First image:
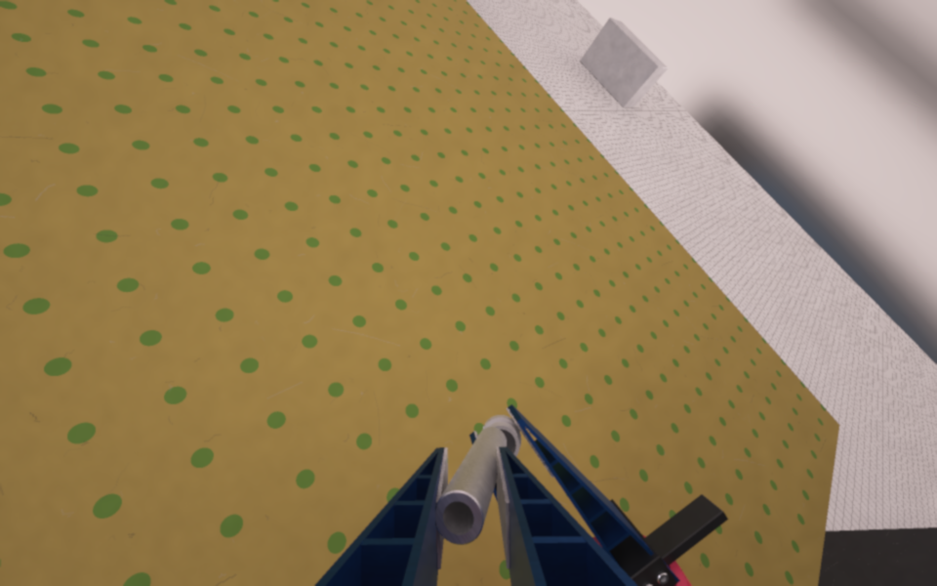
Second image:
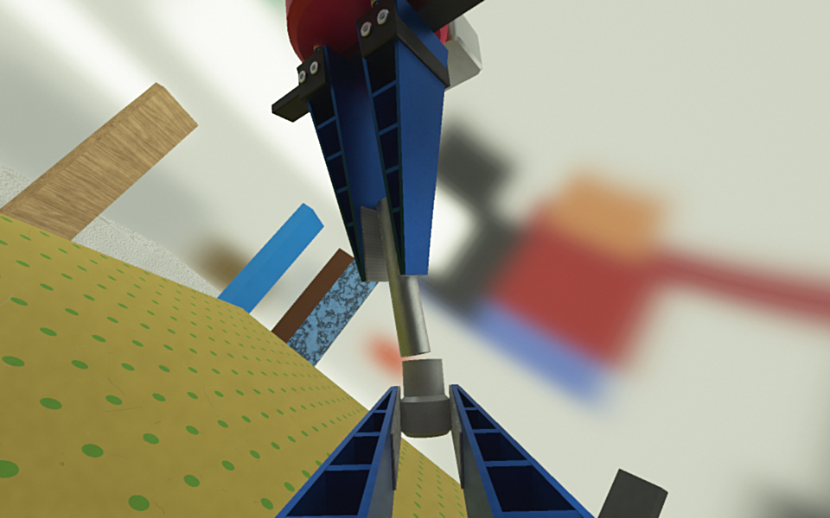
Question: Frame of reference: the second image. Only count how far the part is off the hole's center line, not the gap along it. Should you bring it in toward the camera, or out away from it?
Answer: In toward the camera
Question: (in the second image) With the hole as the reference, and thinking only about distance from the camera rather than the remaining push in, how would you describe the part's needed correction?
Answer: Closer to the camera
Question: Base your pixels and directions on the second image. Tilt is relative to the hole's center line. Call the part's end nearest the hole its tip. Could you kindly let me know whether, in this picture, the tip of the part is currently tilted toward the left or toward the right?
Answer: The tip is tilted toward the right.
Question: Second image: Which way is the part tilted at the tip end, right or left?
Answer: Right
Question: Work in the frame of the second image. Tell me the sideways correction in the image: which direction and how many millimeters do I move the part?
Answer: Right, 2.2 mm
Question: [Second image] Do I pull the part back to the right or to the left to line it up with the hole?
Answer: right
